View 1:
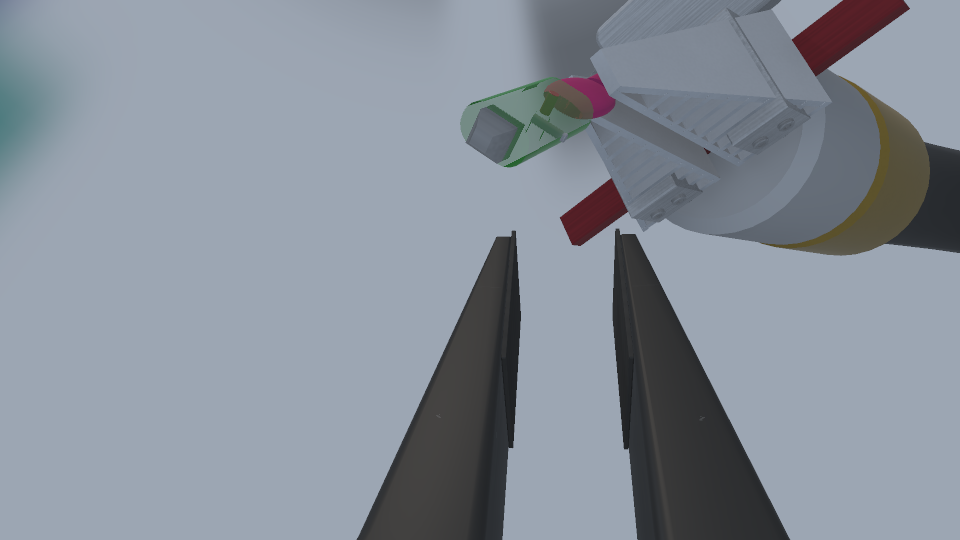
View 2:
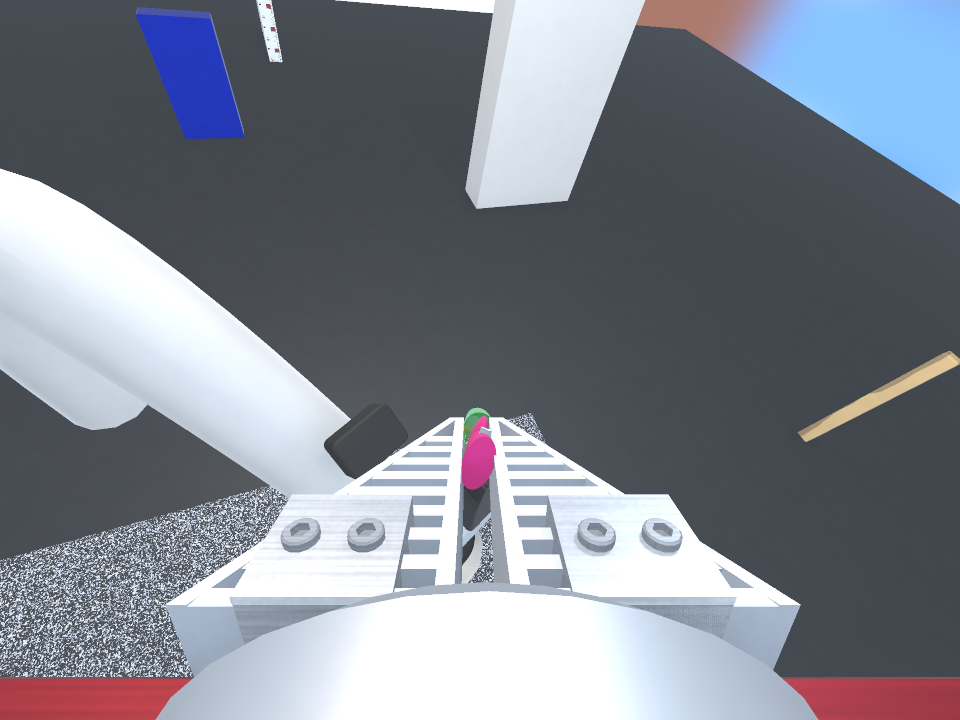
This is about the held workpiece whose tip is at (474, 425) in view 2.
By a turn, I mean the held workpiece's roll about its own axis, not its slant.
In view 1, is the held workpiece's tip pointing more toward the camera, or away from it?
Toward
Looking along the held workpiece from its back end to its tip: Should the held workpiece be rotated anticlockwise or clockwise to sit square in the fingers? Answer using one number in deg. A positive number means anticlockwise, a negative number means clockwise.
21
